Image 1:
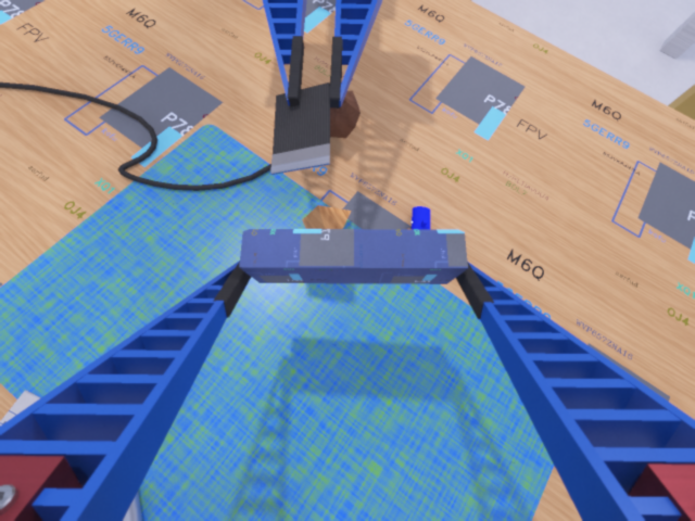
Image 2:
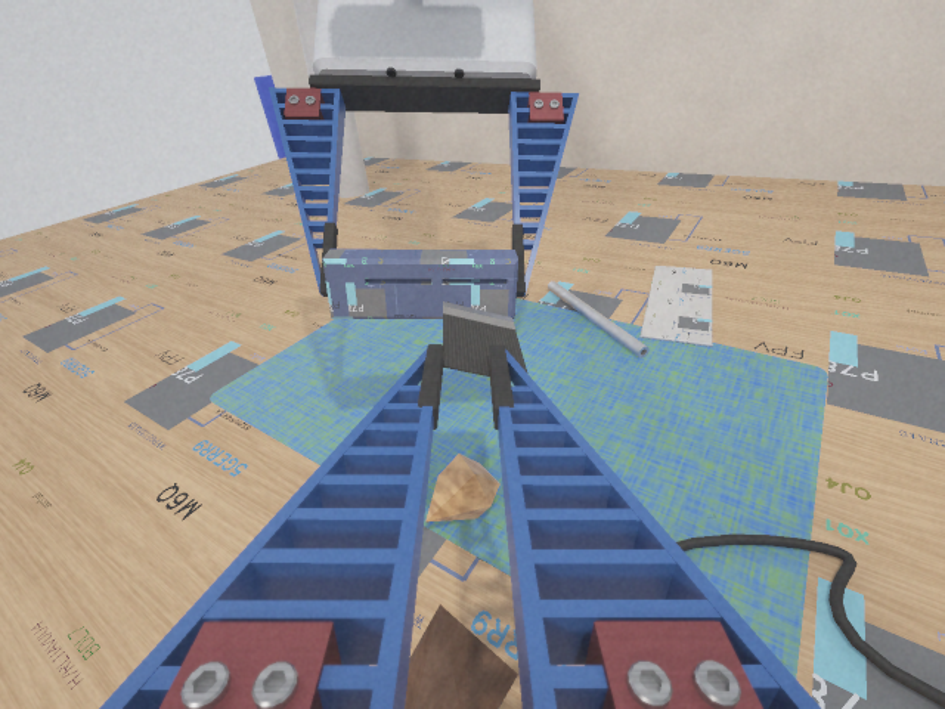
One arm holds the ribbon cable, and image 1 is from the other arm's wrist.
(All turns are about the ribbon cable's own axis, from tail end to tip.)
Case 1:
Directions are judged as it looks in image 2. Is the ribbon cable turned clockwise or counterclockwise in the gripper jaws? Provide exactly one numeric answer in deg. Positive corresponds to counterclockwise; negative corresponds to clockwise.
-15.1
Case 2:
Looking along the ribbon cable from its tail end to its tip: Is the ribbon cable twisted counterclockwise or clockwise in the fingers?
clockwise
